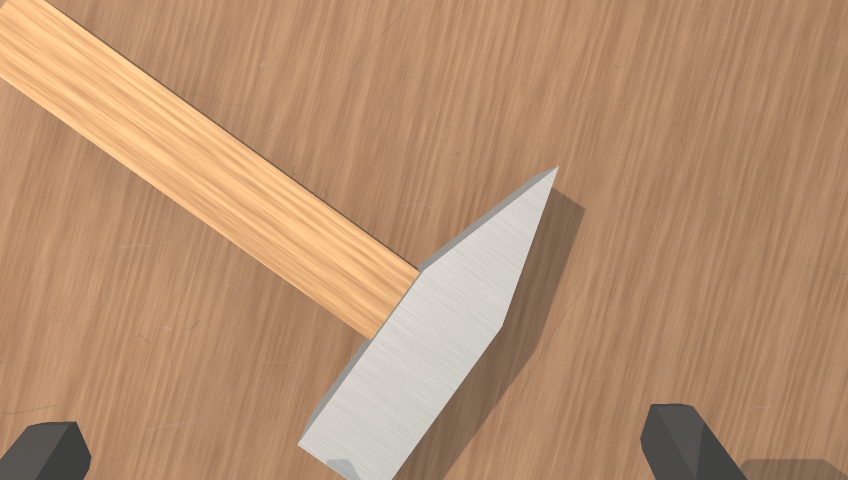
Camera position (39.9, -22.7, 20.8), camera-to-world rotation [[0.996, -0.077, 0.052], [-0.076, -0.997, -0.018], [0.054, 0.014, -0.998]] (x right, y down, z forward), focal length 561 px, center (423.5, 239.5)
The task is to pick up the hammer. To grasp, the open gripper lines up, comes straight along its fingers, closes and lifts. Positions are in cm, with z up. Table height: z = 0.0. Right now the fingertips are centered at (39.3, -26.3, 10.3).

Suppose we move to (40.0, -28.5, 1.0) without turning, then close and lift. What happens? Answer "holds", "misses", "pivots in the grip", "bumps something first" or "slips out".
pivots in the grip
